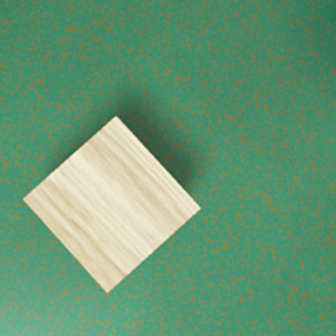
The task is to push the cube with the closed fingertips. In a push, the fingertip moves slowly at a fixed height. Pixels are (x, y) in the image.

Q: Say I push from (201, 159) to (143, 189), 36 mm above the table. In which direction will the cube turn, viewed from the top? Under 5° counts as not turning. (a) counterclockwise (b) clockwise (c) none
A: c
